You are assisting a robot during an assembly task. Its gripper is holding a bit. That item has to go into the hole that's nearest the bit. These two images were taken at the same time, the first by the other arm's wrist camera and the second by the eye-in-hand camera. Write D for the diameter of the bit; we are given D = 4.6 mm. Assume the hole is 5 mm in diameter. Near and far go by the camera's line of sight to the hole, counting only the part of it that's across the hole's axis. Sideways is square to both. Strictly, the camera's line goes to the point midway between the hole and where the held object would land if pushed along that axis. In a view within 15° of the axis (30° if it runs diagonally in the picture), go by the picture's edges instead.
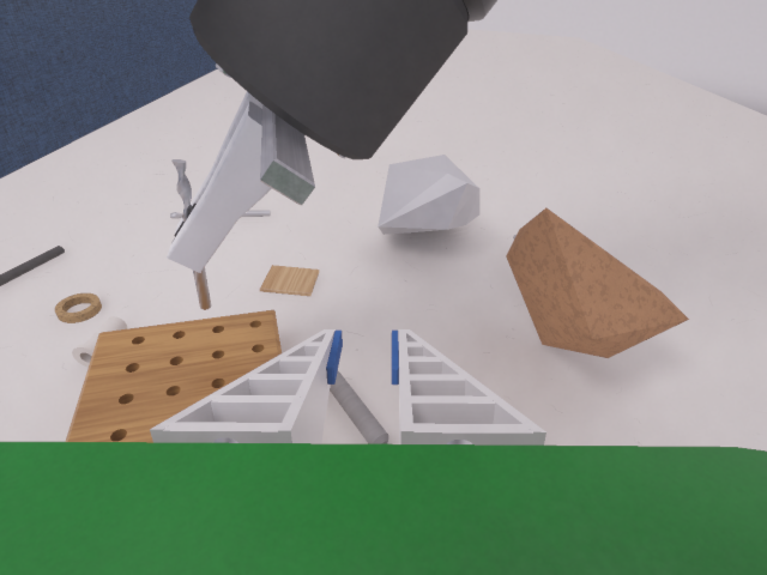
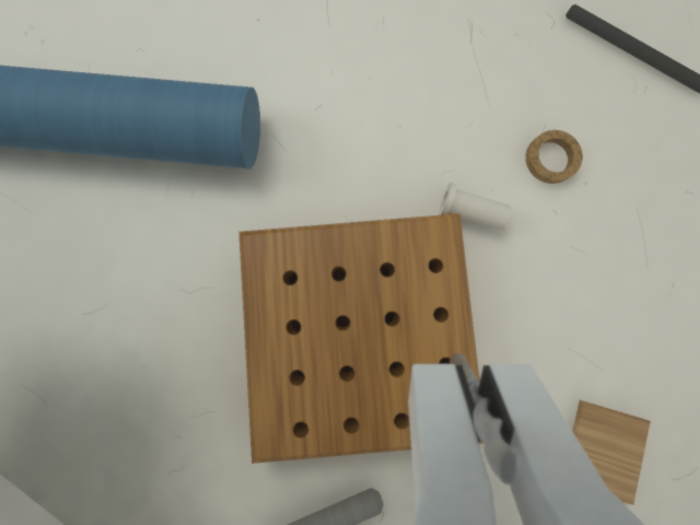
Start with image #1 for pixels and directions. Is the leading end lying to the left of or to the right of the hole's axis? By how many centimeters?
0.29 cm left
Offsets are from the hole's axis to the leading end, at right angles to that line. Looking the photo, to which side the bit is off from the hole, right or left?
Left
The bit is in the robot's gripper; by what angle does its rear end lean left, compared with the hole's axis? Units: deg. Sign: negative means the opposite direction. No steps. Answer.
-1
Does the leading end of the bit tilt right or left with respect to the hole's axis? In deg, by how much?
1 deg left
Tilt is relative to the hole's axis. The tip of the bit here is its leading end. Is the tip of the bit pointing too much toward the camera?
No
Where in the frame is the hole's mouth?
(218, 329)
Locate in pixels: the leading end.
(205, 306)
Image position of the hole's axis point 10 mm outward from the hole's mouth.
(214, 311)
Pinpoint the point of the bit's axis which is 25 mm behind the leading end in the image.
(197, 262)
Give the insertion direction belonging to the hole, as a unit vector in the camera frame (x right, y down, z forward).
[-0.06, 0.81, 0.59]
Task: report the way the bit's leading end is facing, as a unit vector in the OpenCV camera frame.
[-0.16, 0.70, 0.69]
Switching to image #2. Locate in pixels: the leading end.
(458, 360)
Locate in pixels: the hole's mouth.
(446, 365)
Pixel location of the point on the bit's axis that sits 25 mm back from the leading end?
(468, 383)
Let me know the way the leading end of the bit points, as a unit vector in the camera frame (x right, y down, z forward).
[0.16, 0.05, 0.99]
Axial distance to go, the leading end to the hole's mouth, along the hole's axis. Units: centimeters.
1.27 cm
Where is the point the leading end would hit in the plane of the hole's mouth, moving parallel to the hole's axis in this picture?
(447, 355)
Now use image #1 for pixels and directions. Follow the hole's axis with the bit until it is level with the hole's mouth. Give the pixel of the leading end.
(210, 329)
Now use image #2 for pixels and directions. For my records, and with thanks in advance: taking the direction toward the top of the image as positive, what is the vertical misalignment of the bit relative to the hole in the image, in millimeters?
+2.9 mm
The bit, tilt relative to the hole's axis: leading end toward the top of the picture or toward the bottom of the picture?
Up
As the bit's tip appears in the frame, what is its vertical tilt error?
Tip tilted up
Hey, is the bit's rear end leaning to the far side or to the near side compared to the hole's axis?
Near side
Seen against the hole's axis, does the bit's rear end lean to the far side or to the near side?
Near side
